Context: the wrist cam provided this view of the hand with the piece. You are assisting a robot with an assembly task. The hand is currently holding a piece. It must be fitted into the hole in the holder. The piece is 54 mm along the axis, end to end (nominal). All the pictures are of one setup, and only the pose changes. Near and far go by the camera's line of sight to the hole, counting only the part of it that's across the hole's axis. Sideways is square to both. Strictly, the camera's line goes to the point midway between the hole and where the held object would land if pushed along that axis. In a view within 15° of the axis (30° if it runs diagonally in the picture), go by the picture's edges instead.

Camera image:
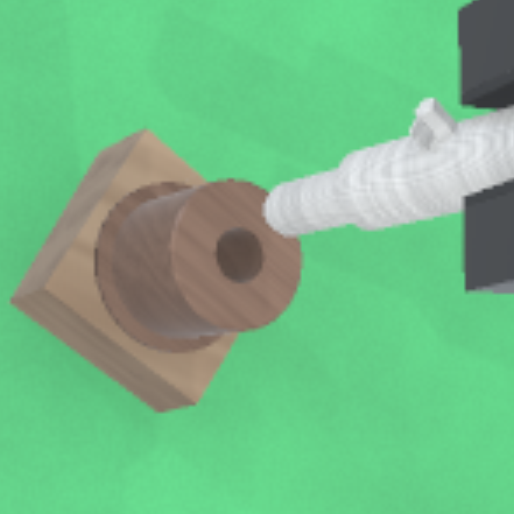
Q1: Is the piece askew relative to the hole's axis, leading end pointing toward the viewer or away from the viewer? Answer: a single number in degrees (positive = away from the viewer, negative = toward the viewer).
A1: -6
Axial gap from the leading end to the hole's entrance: 0.0100 m

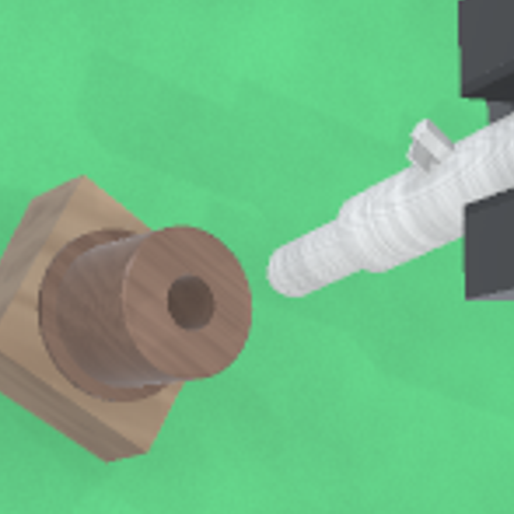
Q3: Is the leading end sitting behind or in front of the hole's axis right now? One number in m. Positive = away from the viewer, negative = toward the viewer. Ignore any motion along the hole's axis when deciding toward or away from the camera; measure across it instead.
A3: 0.0059
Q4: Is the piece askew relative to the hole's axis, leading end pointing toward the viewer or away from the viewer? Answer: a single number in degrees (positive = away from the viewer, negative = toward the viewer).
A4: -3
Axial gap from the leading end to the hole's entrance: 0.0120 m

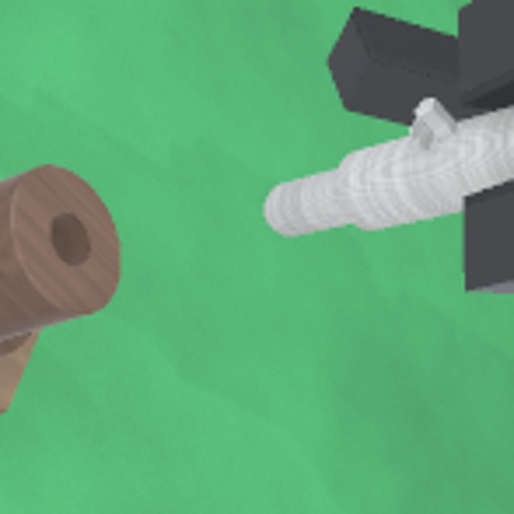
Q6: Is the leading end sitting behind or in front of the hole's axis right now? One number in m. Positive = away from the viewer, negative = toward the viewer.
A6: 0.0067
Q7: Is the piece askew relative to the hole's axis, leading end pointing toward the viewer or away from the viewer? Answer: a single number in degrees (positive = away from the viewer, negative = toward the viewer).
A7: 19
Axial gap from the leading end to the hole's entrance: 0.0271 m

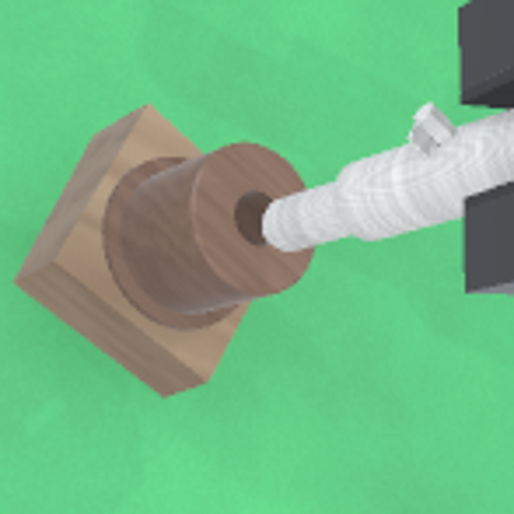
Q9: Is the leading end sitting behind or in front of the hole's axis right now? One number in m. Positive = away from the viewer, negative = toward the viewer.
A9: -0.0027
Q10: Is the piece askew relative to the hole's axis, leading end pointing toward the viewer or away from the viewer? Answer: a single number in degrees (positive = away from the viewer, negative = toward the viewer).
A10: -1
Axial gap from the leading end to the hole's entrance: 0.0066 m

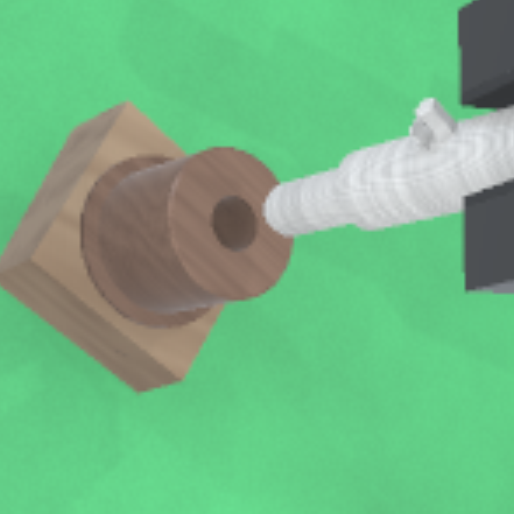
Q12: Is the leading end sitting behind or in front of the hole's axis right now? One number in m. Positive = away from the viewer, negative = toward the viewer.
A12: 0.0002
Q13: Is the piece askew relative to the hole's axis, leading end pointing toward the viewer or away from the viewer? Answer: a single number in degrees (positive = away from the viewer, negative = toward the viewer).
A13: 0
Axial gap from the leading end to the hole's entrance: 0.0091 m
